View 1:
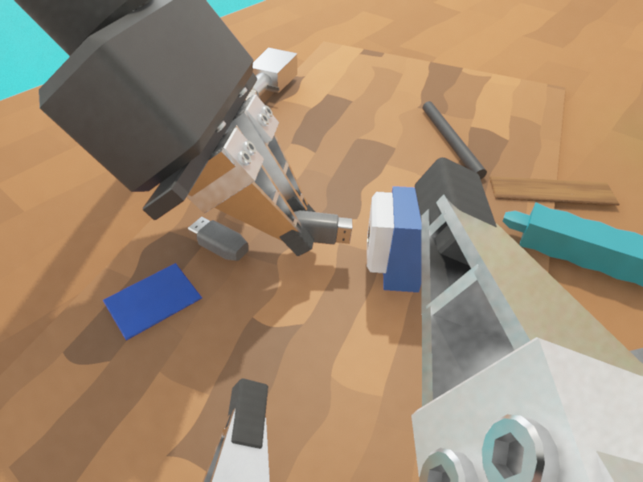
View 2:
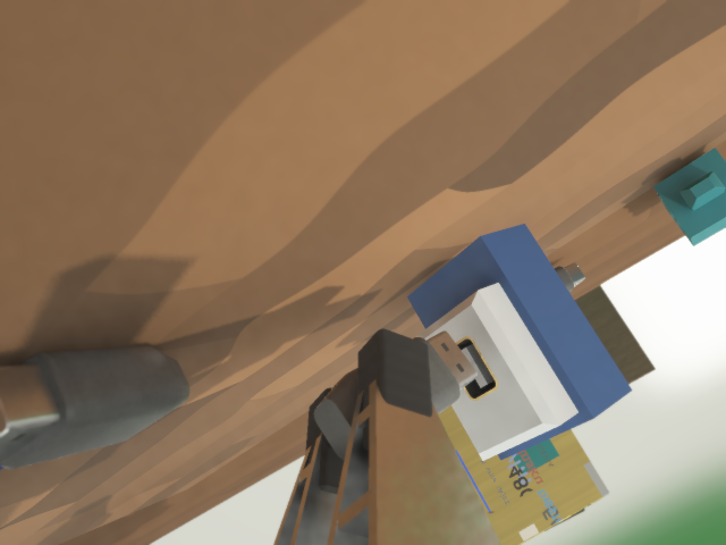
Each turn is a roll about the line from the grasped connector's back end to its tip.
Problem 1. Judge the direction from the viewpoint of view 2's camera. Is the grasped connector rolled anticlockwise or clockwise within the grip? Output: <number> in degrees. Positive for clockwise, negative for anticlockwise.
2
